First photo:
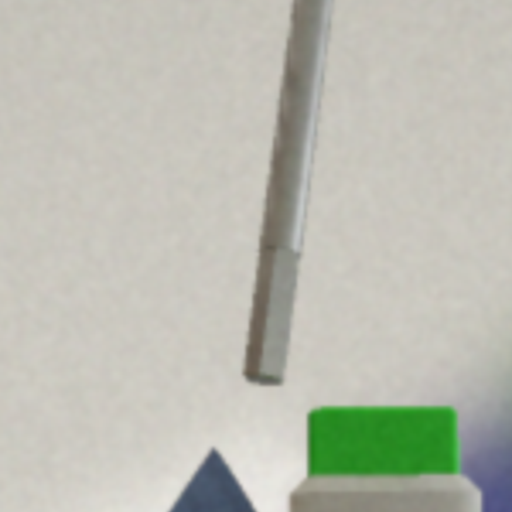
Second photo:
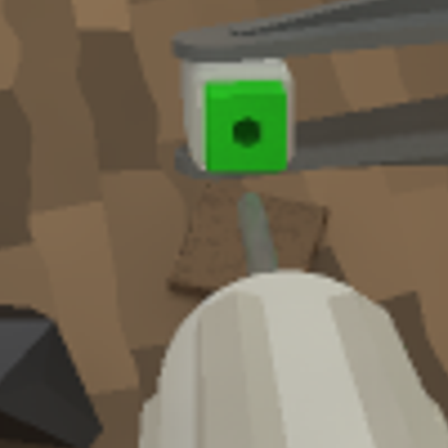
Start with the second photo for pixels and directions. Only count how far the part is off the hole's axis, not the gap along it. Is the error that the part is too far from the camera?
Yes

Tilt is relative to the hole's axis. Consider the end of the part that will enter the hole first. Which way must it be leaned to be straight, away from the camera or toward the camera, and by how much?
Toward the camera, 8.9°

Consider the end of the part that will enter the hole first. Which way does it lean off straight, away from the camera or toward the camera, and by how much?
Away from the camera, 8.9°

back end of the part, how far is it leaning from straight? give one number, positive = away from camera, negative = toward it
-8.9°
